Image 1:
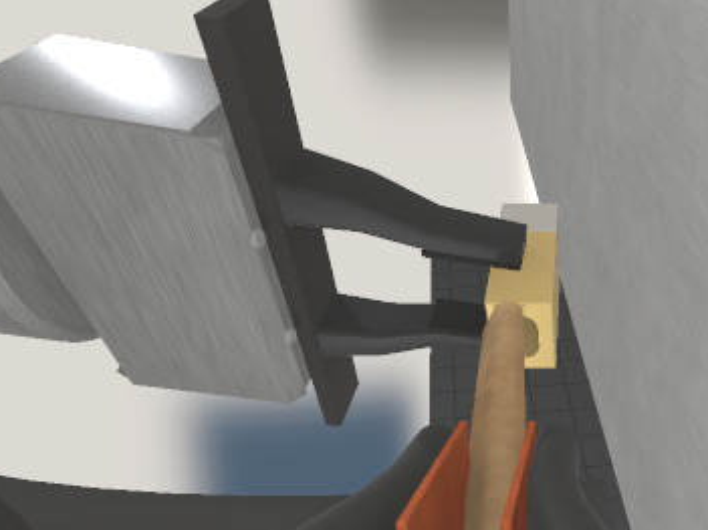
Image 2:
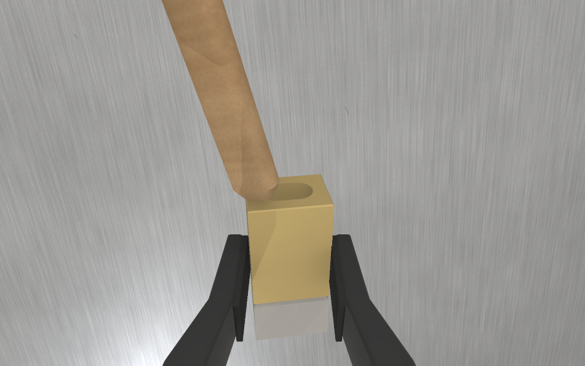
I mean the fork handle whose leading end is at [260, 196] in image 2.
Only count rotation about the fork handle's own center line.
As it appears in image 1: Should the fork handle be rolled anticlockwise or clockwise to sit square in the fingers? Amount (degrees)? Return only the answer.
anticlockwise, 31 degrees
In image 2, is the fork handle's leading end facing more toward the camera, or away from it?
away
